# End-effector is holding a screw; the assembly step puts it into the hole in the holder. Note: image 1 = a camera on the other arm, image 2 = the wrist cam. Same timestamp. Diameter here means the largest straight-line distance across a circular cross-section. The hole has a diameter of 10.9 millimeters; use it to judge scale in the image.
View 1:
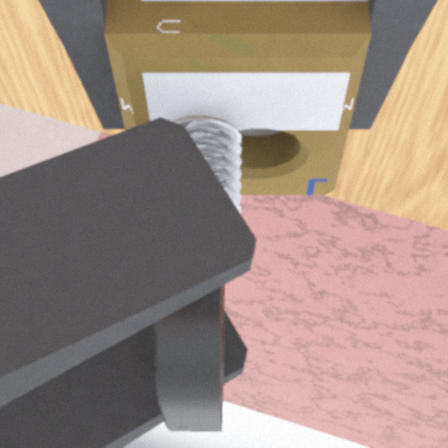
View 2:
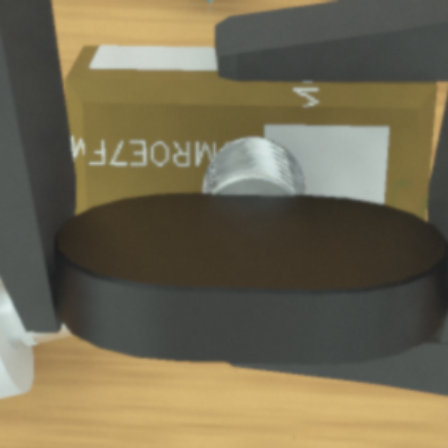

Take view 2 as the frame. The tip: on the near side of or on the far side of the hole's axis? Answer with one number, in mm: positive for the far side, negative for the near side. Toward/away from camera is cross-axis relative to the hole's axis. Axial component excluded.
-7.3
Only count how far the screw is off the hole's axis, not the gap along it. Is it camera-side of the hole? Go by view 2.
Yes.
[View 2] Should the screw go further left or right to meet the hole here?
left
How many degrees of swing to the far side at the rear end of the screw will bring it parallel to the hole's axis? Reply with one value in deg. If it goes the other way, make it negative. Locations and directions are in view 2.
1
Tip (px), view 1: x=200, y=135
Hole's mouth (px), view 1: x=257, y=155
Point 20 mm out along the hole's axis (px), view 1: x=260, y=305
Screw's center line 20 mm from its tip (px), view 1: x=195, y=292
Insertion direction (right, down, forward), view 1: [0.00, -0.88, 0.47]
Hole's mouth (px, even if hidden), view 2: x=201, y=250
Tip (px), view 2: x=254, y=184
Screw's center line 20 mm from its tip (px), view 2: x=251, y=258
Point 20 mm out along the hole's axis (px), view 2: x=191, y=334
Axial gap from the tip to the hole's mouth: 0.2 mm
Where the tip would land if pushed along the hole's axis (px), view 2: x=254, y=183
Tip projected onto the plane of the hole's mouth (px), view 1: x=200, y=134
